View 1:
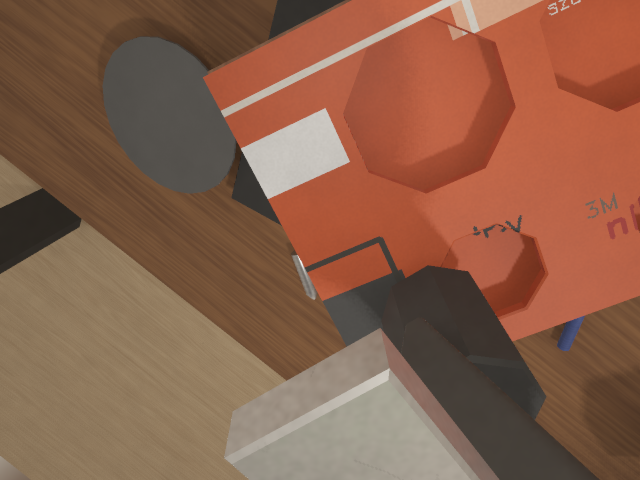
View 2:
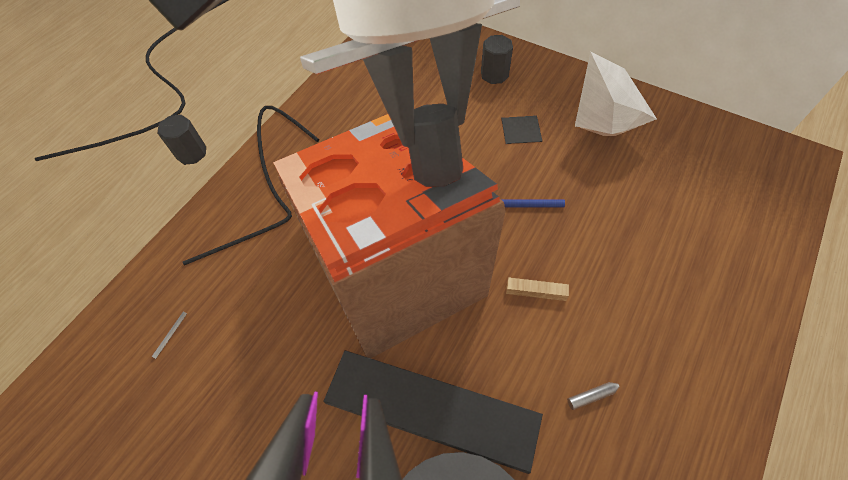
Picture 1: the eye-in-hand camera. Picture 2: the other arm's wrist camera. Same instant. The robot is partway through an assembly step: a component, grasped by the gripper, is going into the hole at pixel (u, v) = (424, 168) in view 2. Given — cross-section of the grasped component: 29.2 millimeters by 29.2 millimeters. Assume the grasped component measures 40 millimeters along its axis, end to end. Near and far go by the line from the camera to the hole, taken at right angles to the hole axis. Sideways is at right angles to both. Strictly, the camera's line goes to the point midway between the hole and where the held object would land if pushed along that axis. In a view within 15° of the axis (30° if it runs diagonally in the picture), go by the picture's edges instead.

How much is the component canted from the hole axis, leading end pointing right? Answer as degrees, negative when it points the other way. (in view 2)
-4
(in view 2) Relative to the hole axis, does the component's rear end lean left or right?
right
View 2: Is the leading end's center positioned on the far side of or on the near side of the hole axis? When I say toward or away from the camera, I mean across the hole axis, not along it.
near side
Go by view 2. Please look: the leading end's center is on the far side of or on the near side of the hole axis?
near side
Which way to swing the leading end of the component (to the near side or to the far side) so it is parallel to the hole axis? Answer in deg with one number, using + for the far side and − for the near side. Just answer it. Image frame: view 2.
3
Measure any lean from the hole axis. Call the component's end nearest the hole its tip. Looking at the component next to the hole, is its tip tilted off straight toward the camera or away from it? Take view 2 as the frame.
Its tip is tilted off toward the camera.
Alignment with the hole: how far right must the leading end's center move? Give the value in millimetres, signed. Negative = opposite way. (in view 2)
-7.8
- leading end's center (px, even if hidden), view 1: (432, 308)
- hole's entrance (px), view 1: (491, 275)
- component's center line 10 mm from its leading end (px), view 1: (441, 329)
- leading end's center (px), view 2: (439, 175)
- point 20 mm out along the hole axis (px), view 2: (417, 141)
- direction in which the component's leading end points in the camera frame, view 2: [0.15, 0.79, 0.59]
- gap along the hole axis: 2.9 mm
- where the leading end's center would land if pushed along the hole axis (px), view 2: (440, 179)
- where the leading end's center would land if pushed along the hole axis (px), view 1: (431, 303)
